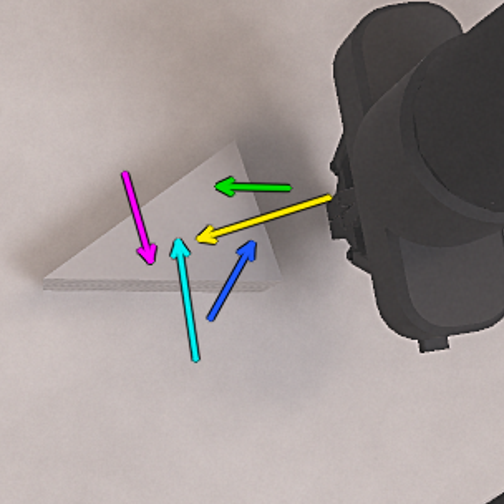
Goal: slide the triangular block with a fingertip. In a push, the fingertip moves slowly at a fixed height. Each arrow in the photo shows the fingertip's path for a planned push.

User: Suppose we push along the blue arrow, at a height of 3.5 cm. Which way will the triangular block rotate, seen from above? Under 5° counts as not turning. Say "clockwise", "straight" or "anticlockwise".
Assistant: anticlockwise

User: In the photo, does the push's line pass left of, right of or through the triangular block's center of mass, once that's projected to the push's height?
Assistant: Right of it

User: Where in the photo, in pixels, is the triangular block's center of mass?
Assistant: (180, 241)

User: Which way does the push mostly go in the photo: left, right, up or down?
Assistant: up

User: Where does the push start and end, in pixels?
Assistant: From (210, 318) to (251, 243)
